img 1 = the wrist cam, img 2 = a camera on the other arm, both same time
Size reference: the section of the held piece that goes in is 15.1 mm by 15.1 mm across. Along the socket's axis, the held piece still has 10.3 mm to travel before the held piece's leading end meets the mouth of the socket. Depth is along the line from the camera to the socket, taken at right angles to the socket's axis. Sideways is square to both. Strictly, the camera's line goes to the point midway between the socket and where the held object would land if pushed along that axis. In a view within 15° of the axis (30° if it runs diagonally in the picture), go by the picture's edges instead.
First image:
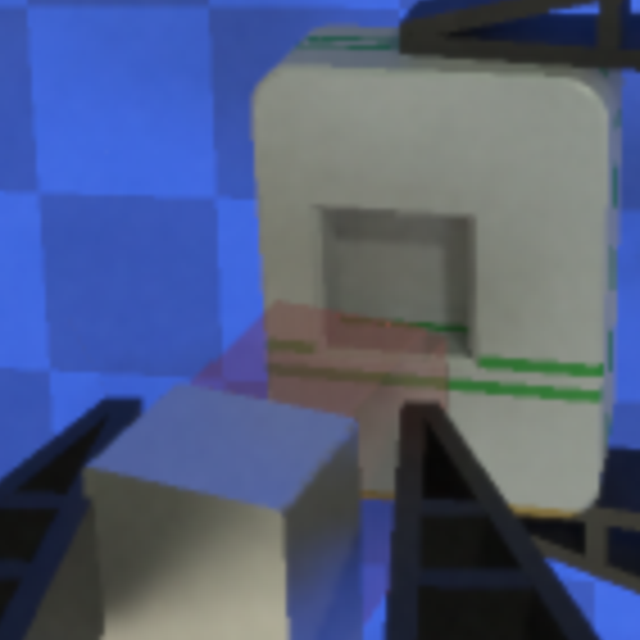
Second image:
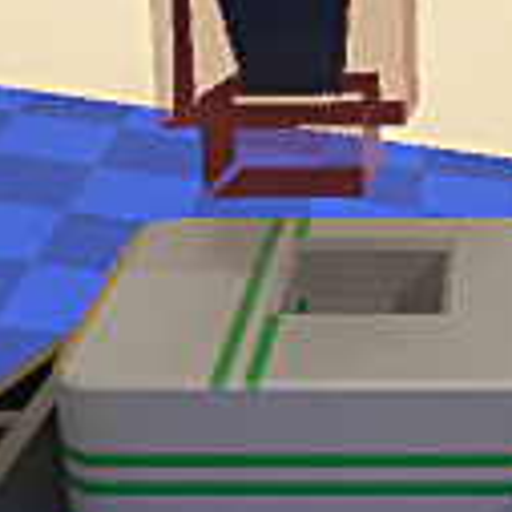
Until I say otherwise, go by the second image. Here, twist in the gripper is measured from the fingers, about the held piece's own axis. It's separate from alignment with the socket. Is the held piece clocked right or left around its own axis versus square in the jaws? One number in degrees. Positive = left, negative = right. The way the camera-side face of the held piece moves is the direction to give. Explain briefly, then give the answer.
Across its tip, its midline runs from (225, 182) to (370, 181)
Square in the fingers, that would run from (225, 182) to (370, 181)
So it's rolled about 0°
=> 0
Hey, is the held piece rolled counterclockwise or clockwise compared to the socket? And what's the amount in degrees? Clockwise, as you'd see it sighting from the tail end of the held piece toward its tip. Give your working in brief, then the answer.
Across its tip, its midline runs from (225, 182) to (370, 181)
Matched to the socket, that would run from (224, 182) to (370, 180)
So it's rolled about 1° clockwise
=> Clockwise, 1°
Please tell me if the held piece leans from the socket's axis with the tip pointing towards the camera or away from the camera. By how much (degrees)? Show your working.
If it were straight, the held piece would be seen about 68° from end-on
It's seen about 78° from end-on
Its tail end leans 78 - 68 = 10° away from the camera, so its tip points towards the camera
=> Towards, 10°
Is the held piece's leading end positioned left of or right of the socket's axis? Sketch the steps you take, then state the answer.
Tip at (297, 181), socket at (365, 274)
Gap along the axis ≈ 10.3 mm
Pushed straight in, it lands at (302, 276)
Its miss has a component of 62.5 px left
Scale that way ≈ 9.93 px/mm
Offset = 62.5 / 9.93 = 6.3 mm
=> Left
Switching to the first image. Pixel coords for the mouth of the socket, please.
(394, 287)
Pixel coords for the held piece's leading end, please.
(378, 387)
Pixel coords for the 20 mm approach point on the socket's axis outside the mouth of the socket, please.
(347, 376)
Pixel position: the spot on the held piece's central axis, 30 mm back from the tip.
(242, 551)
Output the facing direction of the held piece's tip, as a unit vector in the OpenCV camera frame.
[0.37, -0.35, 0.86]
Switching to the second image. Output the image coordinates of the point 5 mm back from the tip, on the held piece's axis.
(295, 131)
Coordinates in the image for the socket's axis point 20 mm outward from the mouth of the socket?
(358, 86)
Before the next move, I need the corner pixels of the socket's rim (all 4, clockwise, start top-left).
(297, 241), (446, 241), (440, 309), (274, 309)
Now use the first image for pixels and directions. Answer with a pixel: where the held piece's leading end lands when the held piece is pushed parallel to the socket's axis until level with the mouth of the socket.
(400, 341)
